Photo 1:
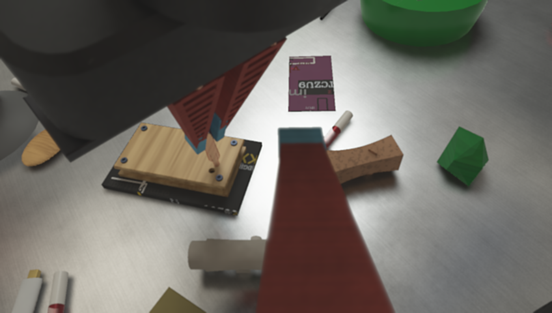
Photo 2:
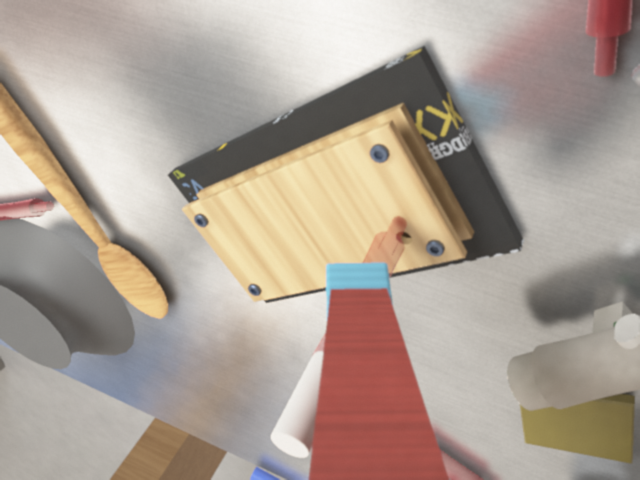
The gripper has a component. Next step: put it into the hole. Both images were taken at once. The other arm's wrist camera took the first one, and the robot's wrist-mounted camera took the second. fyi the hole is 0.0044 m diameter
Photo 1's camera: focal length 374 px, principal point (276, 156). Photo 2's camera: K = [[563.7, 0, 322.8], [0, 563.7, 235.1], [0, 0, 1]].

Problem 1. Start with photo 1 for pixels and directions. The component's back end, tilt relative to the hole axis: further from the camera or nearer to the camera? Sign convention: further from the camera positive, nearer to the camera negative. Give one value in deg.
-1
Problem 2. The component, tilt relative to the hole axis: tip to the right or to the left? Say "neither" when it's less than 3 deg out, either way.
neither
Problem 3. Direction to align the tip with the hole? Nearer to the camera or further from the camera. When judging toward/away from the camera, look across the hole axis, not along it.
Nearer
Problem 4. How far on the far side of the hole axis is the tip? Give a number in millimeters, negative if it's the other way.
3
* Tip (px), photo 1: (217, 164)
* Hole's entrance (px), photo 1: (211, 170)
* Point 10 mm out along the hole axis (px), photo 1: (208, 161)
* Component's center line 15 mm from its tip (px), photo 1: (211, 150)
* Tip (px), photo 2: (400, 221)
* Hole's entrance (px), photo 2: (403, 238)
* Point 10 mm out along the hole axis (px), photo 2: (391, 262)
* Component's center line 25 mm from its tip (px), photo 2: (366, 289)
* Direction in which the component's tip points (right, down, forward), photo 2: [0.40, -0.63, 0.66]
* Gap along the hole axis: 0 mm
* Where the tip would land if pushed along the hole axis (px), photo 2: (400, 221)
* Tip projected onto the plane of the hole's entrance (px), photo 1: (217, 164)
